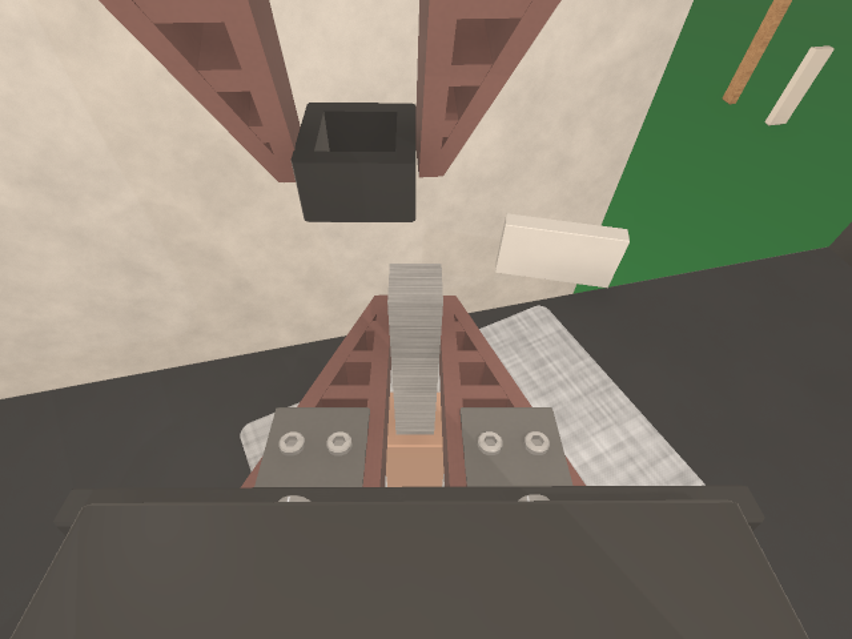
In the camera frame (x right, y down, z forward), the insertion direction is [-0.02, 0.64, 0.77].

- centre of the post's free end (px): (415, 282)
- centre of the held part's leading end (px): (363, 189)
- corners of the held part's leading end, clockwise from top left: (317, 160), (415, 161), (416, 223), (303, 223)
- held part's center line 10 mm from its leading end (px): (358, 139)
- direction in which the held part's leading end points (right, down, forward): [-0.02, 0.64, 0.77]
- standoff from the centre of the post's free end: 19.3 mm
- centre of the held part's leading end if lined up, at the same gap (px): (415, 206)
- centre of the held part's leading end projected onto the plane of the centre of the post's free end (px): (370, 266)
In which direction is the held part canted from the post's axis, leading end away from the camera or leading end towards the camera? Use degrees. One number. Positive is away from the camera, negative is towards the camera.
0
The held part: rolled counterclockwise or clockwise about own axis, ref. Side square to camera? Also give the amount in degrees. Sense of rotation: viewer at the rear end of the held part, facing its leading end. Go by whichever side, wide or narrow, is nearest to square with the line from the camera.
clockwise, 7 degrees
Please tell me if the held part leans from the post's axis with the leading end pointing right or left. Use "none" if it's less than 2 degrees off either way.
none
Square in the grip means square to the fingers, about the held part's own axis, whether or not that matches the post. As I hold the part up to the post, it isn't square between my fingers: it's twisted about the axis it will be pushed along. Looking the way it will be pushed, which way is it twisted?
Clockwise
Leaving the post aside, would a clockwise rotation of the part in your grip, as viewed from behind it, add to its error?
Yes
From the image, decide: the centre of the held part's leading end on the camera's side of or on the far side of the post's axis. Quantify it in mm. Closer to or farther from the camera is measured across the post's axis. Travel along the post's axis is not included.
far side, 5.3 mm
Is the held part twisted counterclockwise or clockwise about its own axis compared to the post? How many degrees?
0 degrees
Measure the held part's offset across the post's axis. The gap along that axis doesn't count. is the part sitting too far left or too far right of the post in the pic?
too far left
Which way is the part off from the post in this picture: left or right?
left
